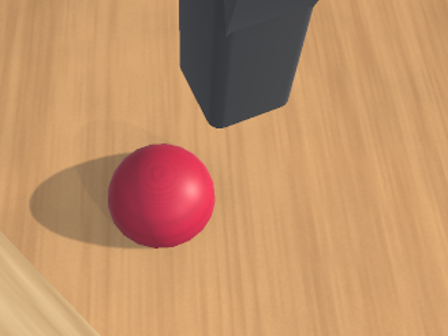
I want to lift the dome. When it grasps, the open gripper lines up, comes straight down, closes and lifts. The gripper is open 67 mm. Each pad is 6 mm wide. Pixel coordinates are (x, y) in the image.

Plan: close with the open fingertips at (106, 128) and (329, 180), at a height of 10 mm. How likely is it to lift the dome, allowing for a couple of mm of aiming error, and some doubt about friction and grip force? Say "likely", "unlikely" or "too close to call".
unlikely
